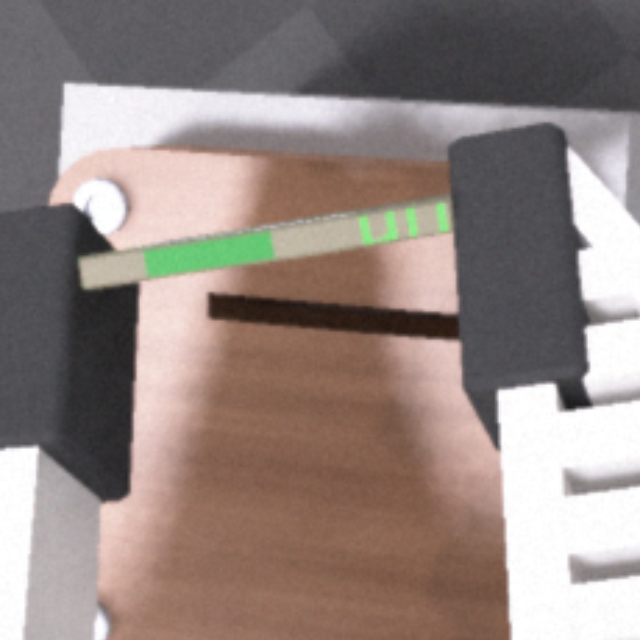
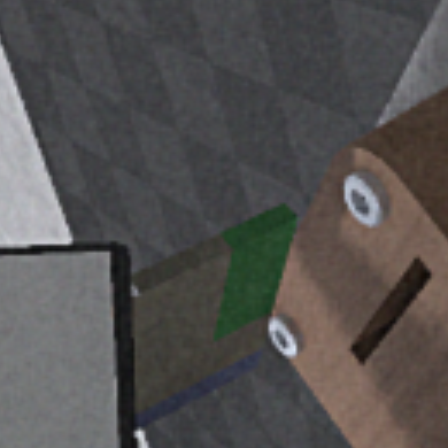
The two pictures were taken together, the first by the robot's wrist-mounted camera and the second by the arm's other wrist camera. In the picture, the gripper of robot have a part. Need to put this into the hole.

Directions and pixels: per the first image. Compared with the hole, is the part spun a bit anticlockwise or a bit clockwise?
anticlockwise

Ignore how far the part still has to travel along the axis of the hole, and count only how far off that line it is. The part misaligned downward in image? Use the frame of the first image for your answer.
No

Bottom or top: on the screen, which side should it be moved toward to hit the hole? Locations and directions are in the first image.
bottom

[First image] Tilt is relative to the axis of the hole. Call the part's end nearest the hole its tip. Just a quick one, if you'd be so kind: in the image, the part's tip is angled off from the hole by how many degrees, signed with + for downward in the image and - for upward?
+2°

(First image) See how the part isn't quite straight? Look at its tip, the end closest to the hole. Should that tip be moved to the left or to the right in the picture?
Right

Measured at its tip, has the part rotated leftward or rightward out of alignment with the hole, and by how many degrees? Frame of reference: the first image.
Leftward, 7°
